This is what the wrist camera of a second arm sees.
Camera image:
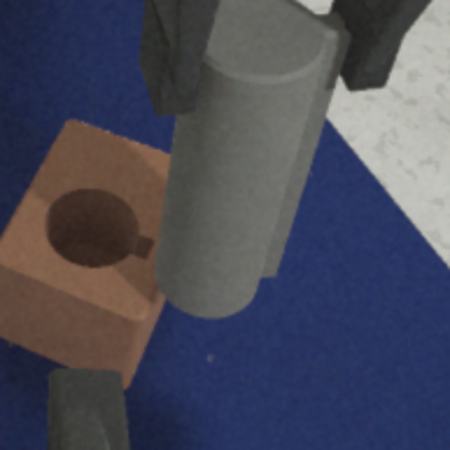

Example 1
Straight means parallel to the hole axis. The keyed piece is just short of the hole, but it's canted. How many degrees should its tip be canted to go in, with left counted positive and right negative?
+2.9°

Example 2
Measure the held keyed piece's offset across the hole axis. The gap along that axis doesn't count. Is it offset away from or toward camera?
Toward

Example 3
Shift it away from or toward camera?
Away

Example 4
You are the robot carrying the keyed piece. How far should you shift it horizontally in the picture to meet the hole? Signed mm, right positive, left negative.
-38.5 mm

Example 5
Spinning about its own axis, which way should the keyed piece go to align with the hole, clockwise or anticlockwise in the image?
It should go clockwise.

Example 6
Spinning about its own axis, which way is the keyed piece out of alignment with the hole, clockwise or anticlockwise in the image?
It's out anticlockwise.
